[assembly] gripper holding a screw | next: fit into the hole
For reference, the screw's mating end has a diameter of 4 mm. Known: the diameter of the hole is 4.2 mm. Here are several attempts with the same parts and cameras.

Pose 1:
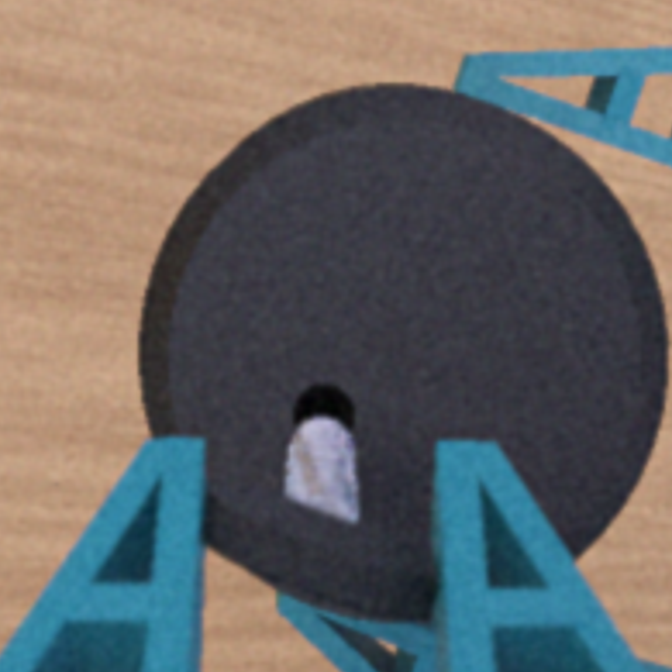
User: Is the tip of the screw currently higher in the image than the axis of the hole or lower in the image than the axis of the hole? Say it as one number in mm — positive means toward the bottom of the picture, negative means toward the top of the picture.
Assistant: 0.0

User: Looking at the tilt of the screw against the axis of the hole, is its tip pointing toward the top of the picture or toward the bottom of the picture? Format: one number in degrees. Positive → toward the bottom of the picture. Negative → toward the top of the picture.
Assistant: 0

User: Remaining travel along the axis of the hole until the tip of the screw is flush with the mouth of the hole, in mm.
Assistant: Unclear when looking along the axis: roughly 8 to 25 mm. A look from the side would help.

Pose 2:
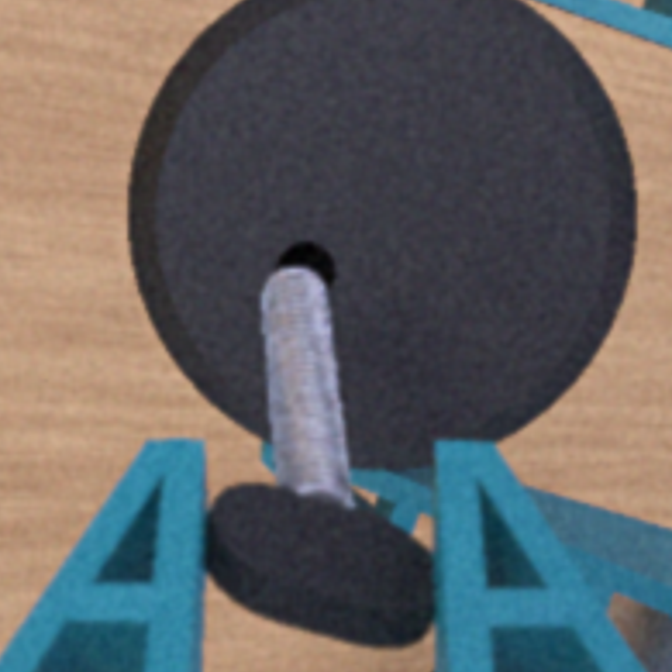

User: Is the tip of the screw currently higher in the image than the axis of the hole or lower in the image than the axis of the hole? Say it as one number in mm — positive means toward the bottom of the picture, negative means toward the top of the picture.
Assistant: -1.2

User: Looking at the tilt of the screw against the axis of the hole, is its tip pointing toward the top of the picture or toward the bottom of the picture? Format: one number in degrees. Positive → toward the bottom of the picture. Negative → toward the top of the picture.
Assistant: -19

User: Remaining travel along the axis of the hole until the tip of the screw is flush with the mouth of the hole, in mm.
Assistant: Unclear when looking along the axis: roughly 14 to 32 mm. A look from the side would help.

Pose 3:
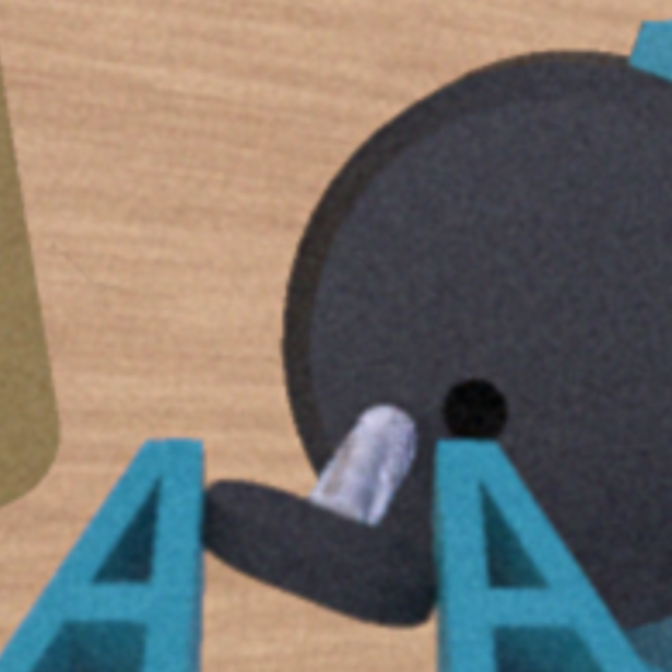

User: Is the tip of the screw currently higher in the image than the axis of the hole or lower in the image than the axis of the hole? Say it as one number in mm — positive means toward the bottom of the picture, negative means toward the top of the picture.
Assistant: 0.8

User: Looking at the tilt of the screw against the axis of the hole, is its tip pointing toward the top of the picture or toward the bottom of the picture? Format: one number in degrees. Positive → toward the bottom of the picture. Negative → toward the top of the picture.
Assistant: 1

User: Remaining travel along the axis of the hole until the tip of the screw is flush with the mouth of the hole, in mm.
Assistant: Unclear when looking along the axis: roughly 0 to 16 mm. A look from the side would help.

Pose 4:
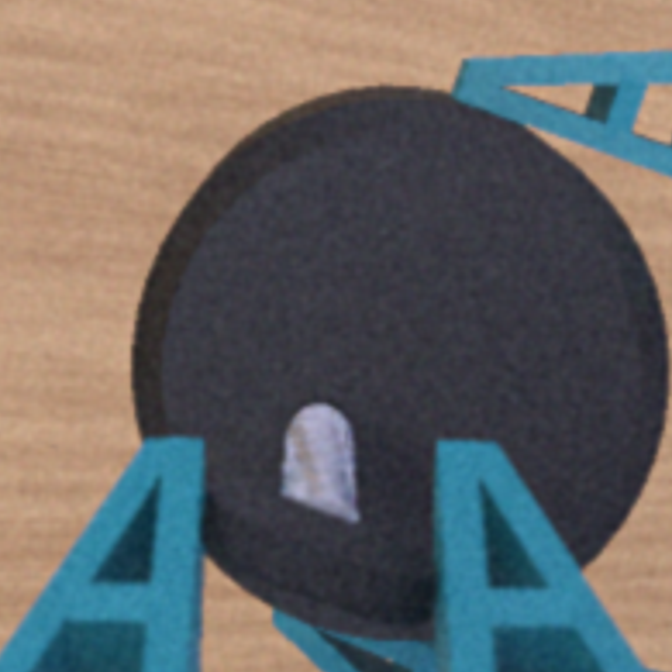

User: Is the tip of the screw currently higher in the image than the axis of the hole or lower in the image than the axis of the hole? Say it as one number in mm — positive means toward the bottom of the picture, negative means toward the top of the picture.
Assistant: -2.0

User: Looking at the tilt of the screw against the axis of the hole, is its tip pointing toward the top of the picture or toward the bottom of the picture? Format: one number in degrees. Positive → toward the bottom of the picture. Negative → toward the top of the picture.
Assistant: 0

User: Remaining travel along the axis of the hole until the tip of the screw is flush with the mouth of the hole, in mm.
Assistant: Unclear when looking along the axis: roughly 5 to 22 mm. A look from the side would help.

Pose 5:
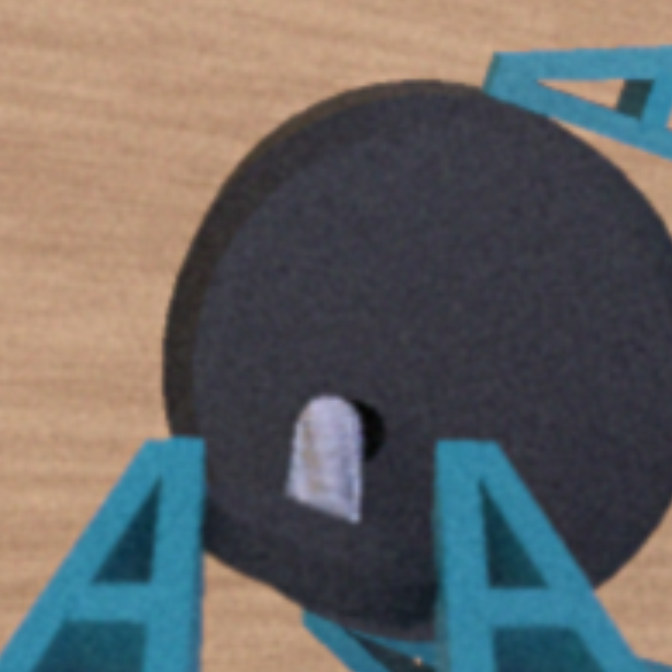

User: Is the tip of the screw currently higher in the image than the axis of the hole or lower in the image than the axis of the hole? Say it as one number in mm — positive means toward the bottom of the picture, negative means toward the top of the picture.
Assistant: -2.1

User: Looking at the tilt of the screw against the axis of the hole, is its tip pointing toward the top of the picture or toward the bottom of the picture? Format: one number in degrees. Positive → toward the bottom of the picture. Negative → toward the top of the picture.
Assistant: -1

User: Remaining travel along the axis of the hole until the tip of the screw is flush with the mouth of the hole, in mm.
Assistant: Unclear when looking along the axis: roughly 4 to 20 mm. A look from the side would help.

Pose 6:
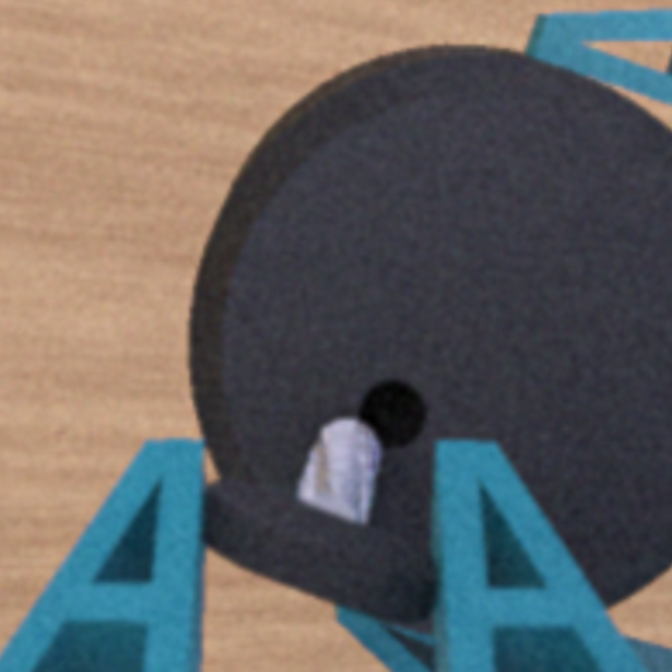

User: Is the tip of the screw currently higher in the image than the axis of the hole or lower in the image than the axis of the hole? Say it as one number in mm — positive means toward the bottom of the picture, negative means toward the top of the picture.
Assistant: 2.3

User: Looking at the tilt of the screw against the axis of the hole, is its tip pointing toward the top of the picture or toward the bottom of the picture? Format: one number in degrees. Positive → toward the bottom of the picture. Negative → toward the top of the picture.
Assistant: 2

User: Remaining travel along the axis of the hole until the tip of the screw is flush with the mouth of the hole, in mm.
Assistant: Unclear when looking along the axis: roughly 0 to 10 mm. A look from the side would help.

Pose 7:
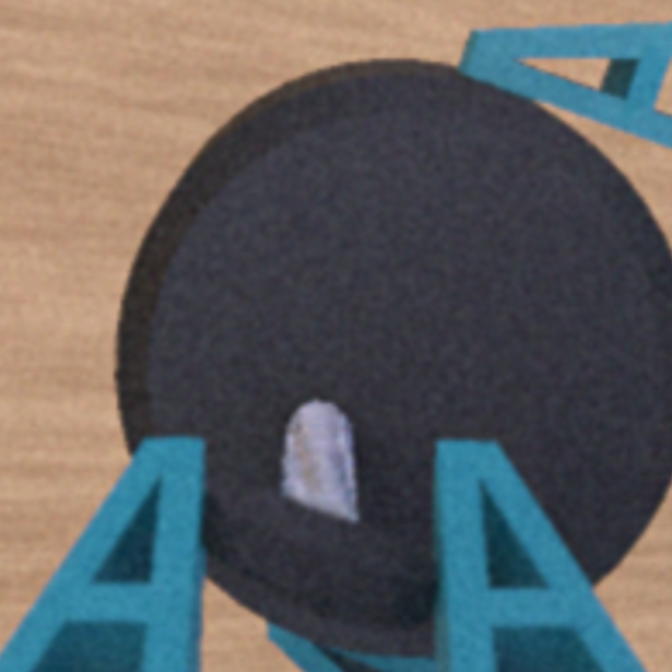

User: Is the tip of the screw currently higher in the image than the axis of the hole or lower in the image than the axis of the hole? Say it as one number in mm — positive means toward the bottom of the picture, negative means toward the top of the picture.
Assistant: 0.0

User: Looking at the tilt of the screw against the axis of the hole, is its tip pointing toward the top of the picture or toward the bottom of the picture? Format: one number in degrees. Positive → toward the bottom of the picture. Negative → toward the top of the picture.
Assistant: 0

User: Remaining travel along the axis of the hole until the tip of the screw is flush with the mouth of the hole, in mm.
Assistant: Unclear when looking along the axis: roughly 0 to 10 mm. A look from the side would help.

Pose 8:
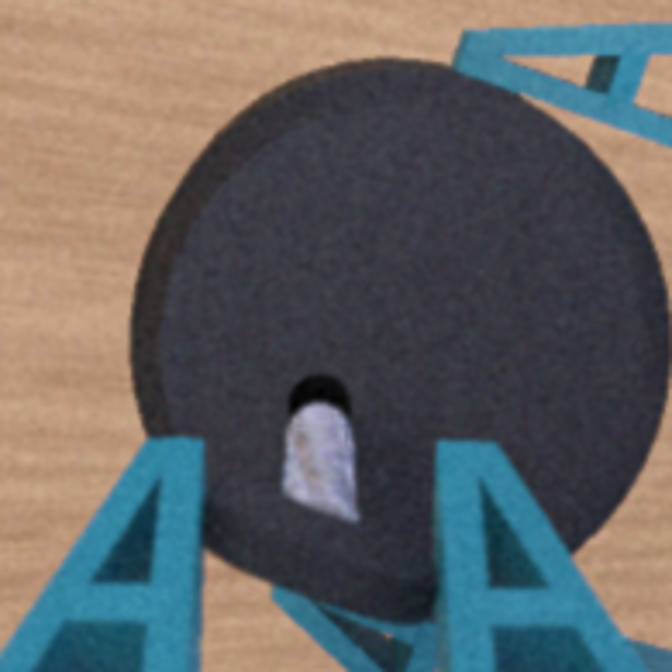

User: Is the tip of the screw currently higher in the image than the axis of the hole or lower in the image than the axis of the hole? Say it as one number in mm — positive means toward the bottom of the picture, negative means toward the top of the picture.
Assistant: 0.0

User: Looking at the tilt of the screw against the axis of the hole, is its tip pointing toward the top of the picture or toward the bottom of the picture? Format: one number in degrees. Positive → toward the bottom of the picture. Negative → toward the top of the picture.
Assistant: 0

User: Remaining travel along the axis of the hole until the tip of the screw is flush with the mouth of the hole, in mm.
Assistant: Unclear when looking along the axis: roughly 4 to 21 mm. A look from the side would help.
